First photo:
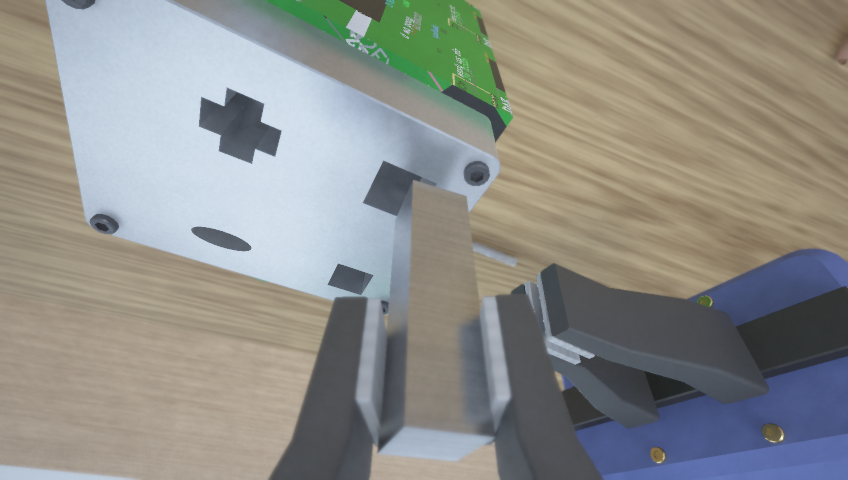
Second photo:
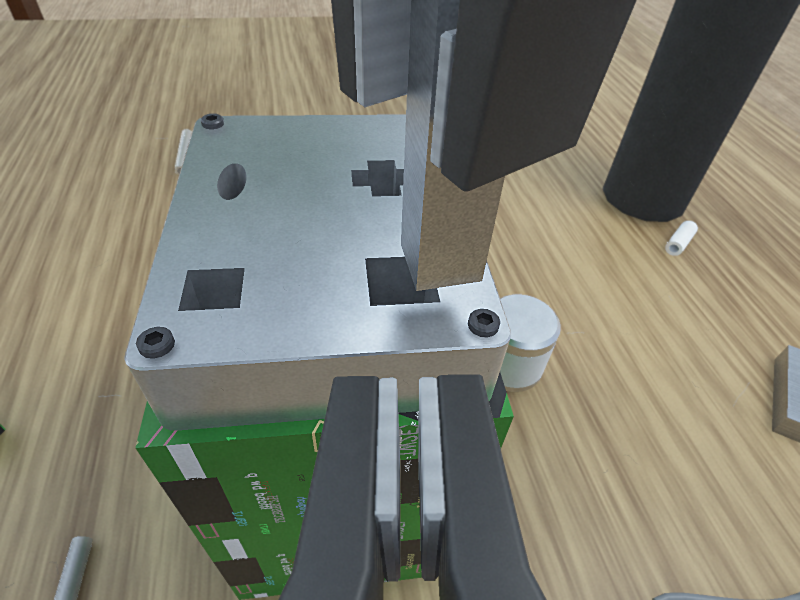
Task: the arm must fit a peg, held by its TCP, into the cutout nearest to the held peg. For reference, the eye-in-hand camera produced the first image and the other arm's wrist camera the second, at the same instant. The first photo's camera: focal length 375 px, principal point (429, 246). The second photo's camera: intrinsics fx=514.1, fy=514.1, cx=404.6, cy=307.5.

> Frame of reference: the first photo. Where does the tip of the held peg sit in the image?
(429, 208)

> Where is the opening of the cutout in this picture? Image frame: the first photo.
(398, 193)

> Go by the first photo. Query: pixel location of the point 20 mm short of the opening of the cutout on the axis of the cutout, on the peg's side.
(392, 247)

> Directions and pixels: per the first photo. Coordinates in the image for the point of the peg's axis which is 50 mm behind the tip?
(433, 435)

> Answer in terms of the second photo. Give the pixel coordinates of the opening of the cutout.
(401, 279)

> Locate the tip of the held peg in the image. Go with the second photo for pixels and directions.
(440, 262)

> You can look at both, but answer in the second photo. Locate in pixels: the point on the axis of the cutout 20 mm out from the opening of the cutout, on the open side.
(406, 203)

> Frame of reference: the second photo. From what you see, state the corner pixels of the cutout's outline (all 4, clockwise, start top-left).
(365, 258), (429, 255), (440, 302), (370, 306)

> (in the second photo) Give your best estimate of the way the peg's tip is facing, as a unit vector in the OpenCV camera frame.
[-0.04, 0.65, 0.76]

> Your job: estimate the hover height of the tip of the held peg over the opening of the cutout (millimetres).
9.9 mm

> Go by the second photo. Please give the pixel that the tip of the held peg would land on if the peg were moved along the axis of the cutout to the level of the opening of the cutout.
(435, 297)

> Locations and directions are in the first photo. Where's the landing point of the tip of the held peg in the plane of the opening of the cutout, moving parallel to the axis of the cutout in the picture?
(430, 183)

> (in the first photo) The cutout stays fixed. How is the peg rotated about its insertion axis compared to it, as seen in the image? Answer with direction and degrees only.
counterclockwise 5.9 degrees

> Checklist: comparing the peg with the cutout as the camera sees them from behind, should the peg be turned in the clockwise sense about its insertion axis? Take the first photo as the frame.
Yes

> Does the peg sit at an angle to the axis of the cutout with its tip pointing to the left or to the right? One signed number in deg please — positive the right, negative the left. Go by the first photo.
-1.5

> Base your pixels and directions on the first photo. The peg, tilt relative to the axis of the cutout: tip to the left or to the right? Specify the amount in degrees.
left, 1.5°

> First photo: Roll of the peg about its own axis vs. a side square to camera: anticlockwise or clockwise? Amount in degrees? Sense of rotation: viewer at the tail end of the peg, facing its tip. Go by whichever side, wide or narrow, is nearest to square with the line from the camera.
clockwise, 21.8°

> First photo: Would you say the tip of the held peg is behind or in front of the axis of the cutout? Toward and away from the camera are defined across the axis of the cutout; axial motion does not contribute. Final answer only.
in front

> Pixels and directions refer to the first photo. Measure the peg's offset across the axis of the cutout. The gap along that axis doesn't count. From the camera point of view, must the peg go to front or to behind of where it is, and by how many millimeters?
To behind, 3.8 mm

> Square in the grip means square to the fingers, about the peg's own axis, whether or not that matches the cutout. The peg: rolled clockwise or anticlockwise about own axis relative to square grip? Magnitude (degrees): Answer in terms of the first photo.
clockwise, 21.9°

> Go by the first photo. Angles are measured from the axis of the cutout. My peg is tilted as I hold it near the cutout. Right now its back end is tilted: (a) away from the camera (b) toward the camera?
a

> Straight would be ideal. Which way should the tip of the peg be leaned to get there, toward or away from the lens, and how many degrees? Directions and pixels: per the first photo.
Away from the lens, 2.1°
